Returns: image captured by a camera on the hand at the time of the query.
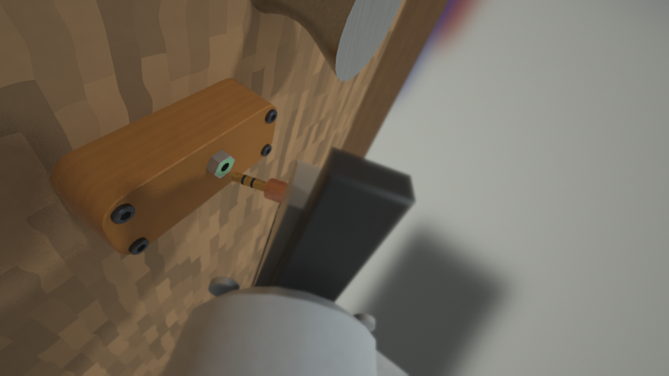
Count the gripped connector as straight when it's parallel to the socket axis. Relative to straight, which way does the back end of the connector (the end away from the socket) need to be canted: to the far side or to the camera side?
Far side
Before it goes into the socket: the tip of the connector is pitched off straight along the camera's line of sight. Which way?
Away from the lens
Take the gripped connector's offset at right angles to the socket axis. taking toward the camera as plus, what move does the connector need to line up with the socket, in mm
-2.6 mm
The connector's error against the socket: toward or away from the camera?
Toward
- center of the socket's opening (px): (225, 167)
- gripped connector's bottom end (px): (233, 176)
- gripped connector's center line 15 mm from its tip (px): (272, 189)
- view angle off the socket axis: 63.2°
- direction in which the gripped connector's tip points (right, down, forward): [-0.93, -0.30, 0.22]
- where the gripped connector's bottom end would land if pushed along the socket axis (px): (220, 166)
